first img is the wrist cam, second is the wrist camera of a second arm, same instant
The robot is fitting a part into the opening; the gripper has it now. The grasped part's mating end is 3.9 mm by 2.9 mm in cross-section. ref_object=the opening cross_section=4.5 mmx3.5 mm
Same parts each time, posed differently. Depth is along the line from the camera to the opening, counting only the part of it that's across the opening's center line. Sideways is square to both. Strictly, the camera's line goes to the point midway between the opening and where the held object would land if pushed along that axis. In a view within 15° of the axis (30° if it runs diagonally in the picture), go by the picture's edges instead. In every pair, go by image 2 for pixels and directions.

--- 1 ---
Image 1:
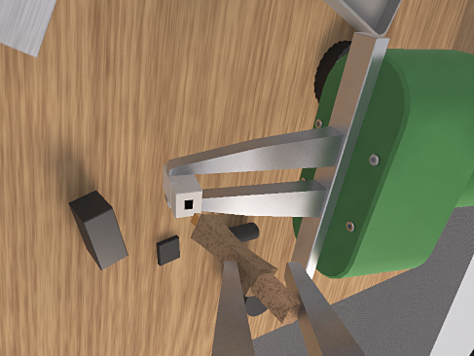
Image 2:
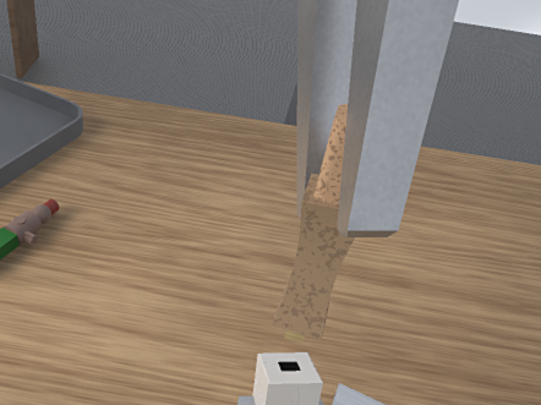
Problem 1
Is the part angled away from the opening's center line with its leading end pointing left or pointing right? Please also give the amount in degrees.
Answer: left, 5 deg
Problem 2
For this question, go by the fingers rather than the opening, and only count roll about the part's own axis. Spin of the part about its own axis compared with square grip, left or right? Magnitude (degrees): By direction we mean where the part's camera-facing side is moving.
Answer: left, 25 deg
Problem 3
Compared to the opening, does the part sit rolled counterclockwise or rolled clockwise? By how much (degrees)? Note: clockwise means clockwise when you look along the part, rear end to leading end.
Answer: clockwise, 24 deg

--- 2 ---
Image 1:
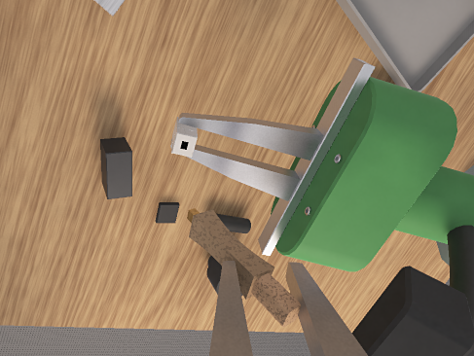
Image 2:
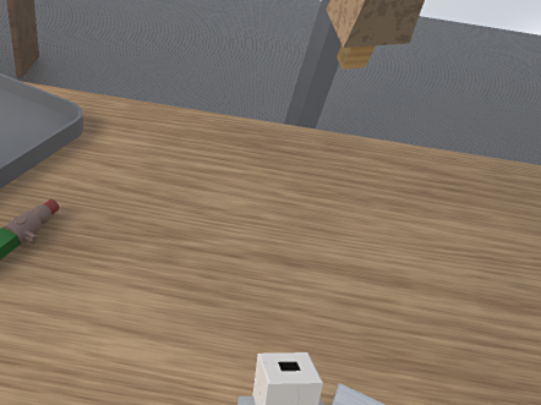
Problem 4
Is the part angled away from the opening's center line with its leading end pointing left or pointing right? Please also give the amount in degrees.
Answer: left, 12 deg
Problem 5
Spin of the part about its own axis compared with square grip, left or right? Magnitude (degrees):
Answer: left, 9 deg
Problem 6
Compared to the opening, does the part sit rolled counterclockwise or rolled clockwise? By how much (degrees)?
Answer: counterclockwise, 7 deg

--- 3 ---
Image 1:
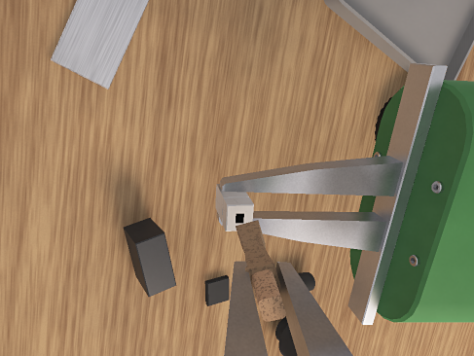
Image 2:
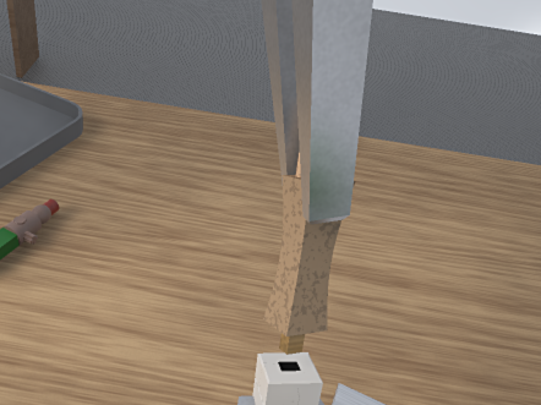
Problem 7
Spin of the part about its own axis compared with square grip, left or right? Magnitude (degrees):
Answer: right, 19 deg
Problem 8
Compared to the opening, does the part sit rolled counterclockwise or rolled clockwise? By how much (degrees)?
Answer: counterclockwise, 19 deg

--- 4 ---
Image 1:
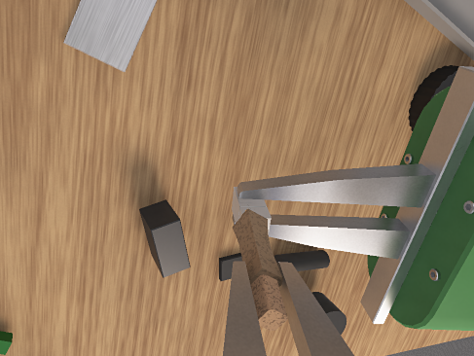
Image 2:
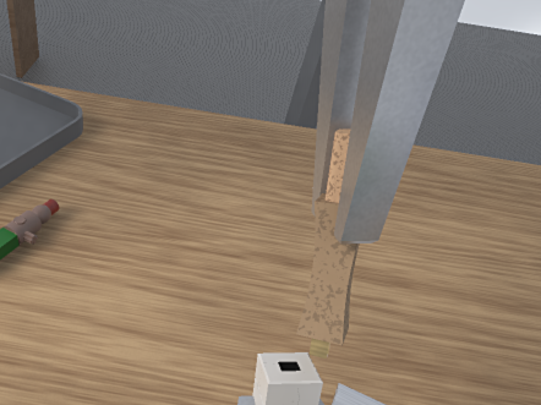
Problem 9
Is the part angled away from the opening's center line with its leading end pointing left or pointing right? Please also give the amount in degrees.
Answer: right, 1 deg
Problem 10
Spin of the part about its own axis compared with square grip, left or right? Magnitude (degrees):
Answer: left, 30 deg
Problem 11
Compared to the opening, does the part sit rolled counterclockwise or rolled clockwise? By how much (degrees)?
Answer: clockwise, 30 deg

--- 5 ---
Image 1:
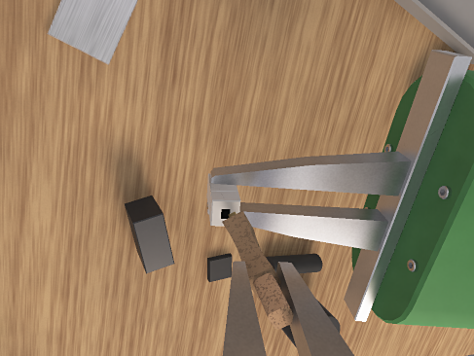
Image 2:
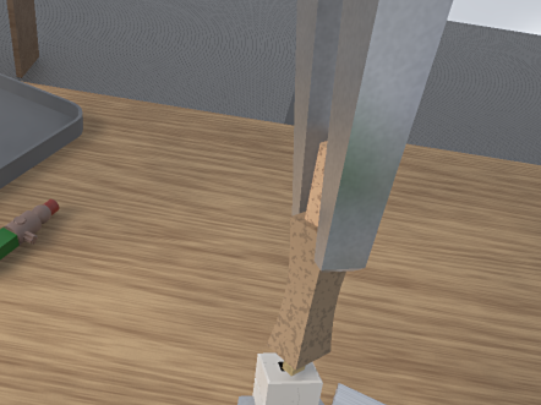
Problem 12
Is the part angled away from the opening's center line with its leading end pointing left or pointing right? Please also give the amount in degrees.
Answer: left, 3 deg
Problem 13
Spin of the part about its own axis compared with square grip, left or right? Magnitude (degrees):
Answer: right, 30 deg
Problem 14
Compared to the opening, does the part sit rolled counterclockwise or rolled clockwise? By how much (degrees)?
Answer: counterclockwise, 30 deg
